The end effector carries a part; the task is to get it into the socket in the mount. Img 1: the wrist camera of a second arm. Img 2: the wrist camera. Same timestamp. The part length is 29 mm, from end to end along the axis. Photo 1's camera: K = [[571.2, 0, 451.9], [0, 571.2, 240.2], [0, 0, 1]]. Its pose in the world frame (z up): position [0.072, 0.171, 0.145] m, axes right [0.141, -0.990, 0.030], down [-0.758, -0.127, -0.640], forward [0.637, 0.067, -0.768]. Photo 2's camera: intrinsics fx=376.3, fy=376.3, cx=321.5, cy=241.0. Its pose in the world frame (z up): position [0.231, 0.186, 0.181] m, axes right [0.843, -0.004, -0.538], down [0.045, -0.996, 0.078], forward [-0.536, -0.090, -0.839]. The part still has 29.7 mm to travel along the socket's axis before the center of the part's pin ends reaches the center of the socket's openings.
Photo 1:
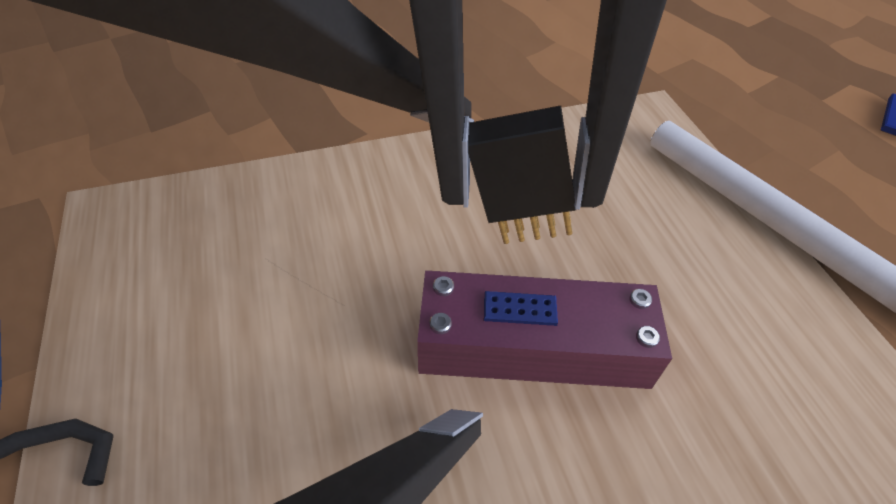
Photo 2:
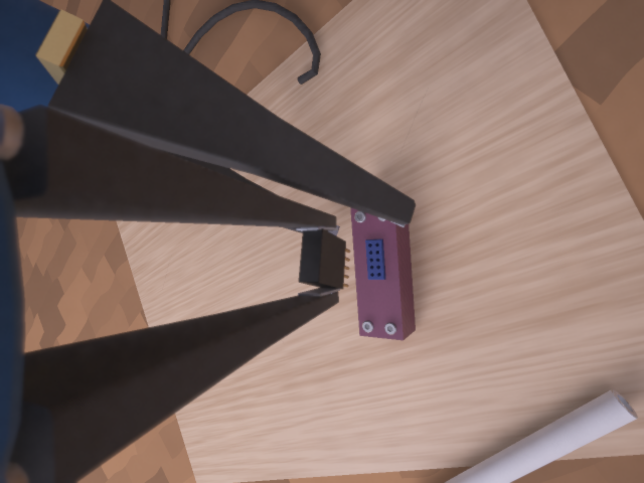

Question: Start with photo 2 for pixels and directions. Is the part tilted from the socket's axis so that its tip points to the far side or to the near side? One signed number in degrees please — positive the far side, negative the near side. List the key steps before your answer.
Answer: Tip at (344, 268)
20 mm back along its center line: (321, 259)
If it were straight, that would be at (317, 276)
The difference has a component of 7.6 px to the near side
At about 2.3 px/mm, that's 7.6 / 2.3 = 3.3 mm
Its rear end leans asin(3.3 / 20) = 9° that way, so its tip points to the far side
Answer: 9
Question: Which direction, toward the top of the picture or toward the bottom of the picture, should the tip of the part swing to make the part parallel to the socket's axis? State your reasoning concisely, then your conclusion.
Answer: Tip at (344, 268)
20 mm back along its center line: (321, 259)
If it were straight, that would be at (317, 276)
The difference has a component of 14.3 px toward the top of the picture
At about 2.78 px/mm, that's 14.3 / 2.78 = 5.1 mm
Its rear end leans asin(5.1 / 20) = 15° that way, so its tip points toward the bottom of the picture
Answer: up
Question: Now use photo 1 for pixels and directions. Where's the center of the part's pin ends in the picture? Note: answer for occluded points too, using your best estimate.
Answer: (537, 232)
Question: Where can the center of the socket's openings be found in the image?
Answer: (520, 305)
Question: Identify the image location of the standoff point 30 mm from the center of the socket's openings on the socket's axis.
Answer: (537, 231)
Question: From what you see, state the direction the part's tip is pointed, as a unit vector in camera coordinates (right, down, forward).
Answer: [0.25, 0.70, 0.66]
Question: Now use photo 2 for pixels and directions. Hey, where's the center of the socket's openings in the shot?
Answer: (374, 259)
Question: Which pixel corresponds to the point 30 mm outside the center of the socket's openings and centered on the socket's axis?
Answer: (343, 268)
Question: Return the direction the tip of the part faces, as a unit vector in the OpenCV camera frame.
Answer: [0.45, 0.22, 0.87]
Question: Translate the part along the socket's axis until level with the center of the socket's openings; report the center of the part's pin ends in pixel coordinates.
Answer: (374, 259)
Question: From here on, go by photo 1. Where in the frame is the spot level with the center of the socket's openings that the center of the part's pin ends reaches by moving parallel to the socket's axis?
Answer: (520, 305)
